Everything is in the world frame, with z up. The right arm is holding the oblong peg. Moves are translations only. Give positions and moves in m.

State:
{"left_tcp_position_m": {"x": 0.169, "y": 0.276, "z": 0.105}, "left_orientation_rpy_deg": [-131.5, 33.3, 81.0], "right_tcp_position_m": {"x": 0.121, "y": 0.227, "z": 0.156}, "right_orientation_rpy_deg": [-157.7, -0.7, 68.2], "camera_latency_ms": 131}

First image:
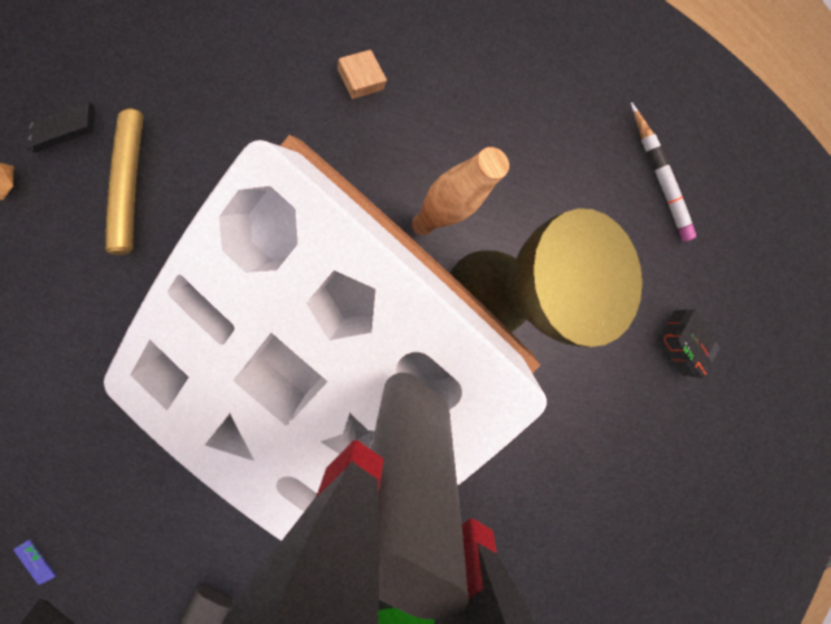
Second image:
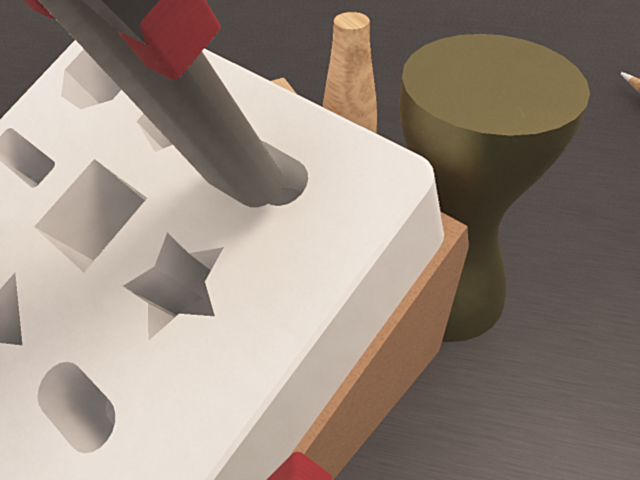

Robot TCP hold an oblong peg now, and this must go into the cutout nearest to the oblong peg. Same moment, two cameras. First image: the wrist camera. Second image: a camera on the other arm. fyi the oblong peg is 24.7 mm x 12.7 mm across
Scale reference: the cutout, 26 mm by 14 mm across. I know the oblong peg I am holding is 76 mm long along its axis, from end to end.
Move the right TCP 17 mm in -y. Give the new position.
{"x": 0.121, "y": 0.210, "z": 0.156}
